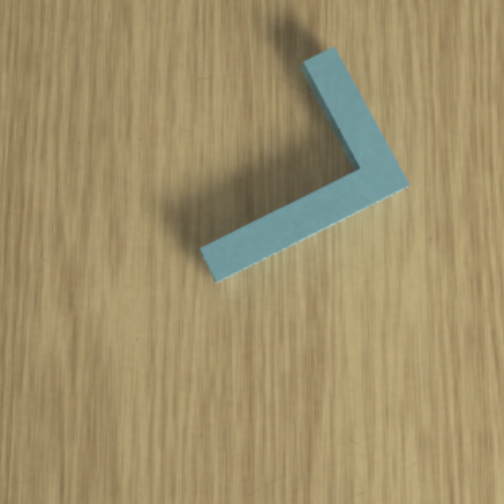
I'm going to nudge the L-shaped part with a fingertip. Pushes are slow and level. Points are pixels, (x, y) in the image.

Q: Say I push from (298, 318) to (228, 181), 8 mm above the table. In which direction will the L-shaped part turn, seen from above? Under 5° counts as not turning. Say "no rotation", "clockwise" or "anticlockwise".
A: clockwise
